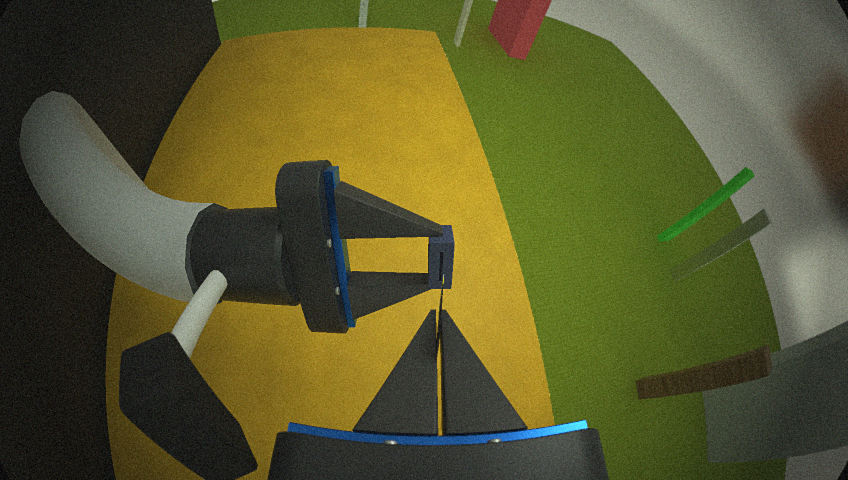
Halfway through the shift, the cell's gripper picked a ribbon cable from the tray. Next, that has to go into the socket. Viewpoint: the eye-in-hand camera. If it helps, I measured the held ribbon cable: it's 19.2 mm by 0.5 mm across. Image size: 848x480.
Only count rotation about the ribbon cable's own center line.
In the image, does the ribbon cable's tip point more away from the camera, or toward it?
away
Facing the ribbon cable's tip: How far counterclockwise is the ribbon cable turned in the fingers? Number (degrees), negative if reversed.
4
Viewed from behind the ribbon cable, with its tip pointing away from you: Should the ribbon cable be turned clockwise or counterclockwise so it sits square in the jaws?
counterclockwise
